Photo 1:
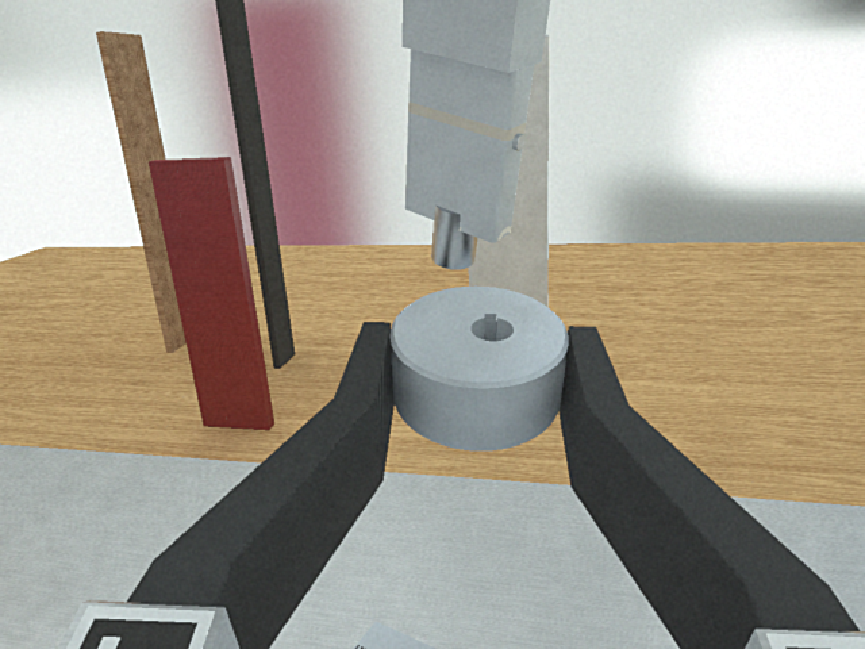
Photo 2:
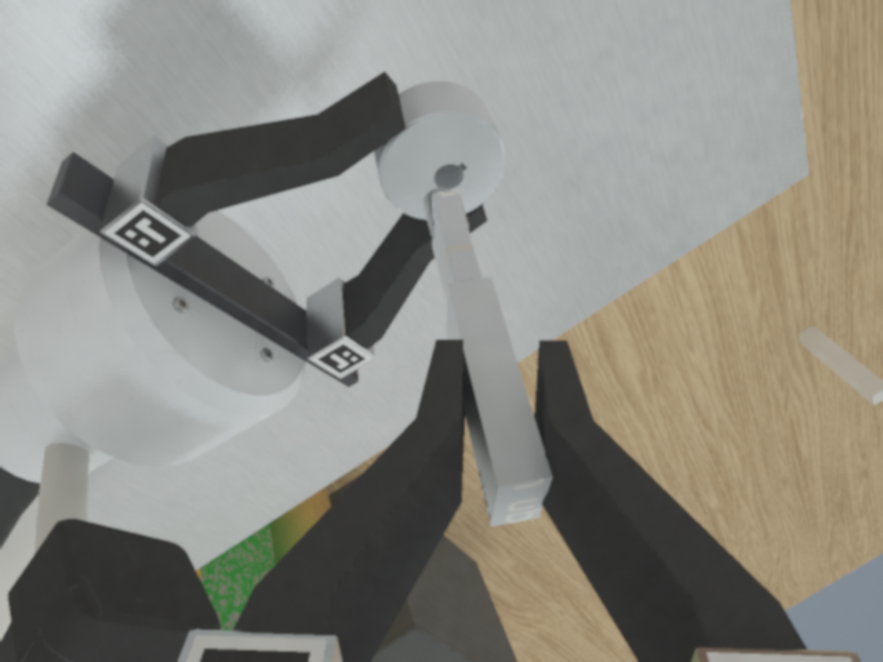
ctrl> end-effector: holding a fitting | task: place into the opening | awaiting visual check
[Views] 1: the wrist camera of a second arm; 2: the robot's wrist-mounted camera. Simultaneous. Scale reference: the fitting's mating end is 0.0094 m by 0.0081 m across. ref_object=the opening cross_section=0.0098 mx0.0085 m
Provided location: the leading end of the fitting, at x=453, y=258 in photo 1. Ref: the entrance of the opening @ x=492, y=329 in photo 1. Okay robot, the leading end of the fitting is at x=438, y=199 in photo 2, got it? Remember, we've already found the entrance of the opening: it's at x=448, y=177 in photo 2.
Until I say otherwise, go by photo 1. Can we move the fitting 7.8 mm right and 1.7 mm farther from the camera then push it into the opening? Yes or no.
No. Swing the fitting's back end 4° left and 2° farther from the camera, pivoting on its tip. Twist it 36° counterclockwise, as seen from its back end. Then make that move, and guide it straight in.

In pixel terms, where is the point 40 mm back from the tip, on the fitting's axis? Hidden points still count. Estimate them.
x=473, y=21

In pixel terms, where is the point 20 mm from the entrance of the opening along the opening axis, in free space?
x=496, y=237

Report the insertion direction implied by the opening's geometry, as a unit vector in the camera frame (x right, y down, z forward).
[0.01, 0.84, 0.55]

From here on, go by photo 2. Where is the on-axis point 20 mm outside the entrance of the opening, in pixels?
x=463, y=223

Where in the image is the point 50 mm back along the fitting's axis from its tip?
x=482, y=362

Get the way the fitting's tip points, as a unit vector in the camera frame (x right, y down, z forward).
[-0.19, -0.79, 0.58]

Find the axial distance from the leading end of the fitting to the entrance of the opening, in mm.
16.3 mm

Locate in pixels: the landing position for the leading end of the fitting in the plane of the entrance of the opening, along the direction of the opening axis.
x=428, y=162

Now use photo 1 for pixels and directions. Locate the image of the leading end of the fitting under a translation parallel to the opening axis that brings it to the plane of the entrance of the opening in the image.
x=452, y=332

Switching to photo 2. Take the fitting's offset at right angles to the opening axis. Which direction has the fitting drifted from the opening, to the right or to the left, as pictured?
It has drifted to the left.

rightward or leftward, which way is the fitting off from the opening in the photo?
leftward
